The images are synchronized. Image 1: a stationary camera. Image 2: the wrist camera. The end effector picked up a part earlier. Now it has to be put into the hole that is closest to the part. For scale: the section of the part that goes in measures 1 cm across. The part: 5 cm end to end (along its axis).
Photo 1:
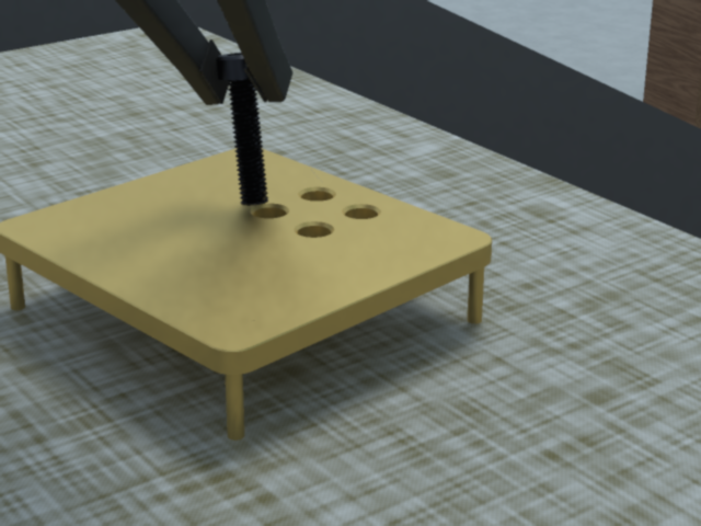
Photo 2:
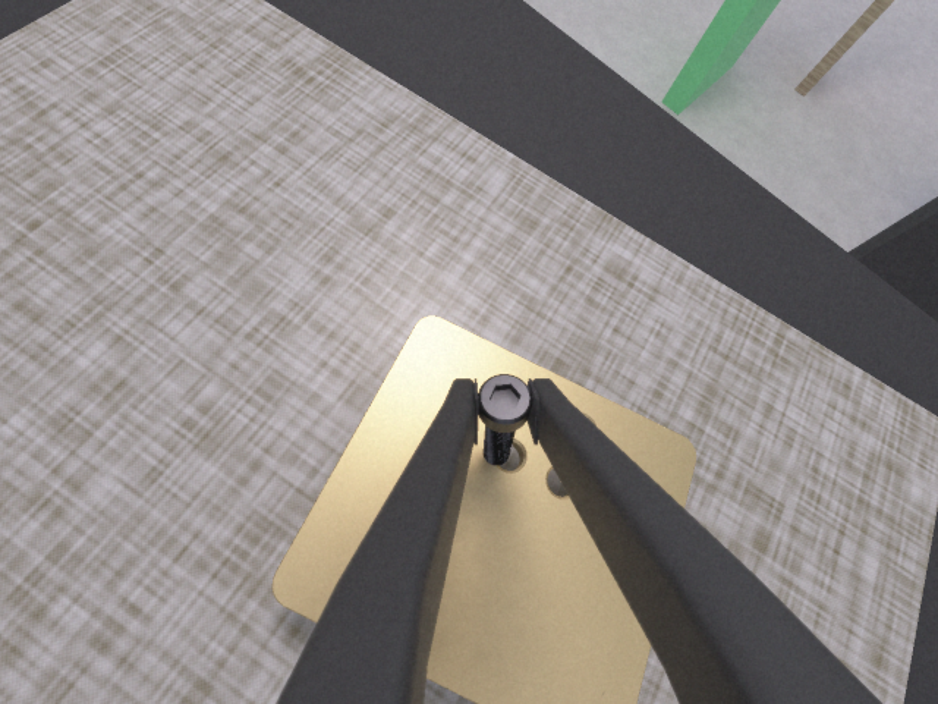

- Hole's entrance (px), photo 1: (269, 210)
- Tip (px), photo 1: (254, 202)
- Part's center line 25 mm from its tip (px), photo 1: (246, 130)
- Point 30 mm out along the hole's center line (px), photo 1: (267, 126)
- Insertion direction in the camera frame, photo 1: [0.00, 0.91, 0.42]
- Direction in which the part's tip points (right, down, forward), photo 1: [0.09, 0.97, 0.24]
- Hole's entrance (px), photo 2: (510, 455)
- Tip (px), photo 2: (496, 453)
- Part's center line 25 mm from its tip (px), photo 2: (500, 429)
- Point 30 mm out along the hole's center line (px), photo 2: (532, 440)
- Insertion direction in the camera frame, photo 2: [-0.16, 0.36, 0.92]
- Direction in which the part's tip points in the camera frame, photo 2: [0.00, 0.50, 0.87]
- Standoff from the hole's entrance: 2.0 mm
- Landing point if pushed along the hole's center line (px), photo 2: (495, 454)
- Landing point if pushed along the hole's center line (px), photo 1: (254, 208)
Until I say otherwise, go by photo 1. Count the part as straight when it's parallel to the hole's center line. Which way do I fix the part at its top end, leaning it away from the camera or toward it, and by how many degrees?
Toward the camera, 11°
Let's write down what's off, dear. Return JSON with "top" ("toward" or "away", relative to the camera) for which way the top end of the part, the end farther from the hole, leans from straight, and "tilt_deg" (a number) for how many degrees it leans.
{"top": "away", "tilt_deg": 11}
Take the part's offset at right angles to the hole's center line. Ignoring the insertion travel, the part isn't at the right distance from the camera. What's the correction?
Bring it closer to the camera.
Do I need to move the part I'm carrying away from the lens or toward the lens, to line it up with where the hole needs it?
I need to move it toward the lens.
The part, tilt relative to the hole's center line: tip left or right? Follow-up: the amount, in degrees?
5 deg right
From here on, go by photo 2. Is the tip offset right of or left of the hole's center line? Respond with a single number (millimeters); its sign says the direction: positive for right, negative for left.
-5.7
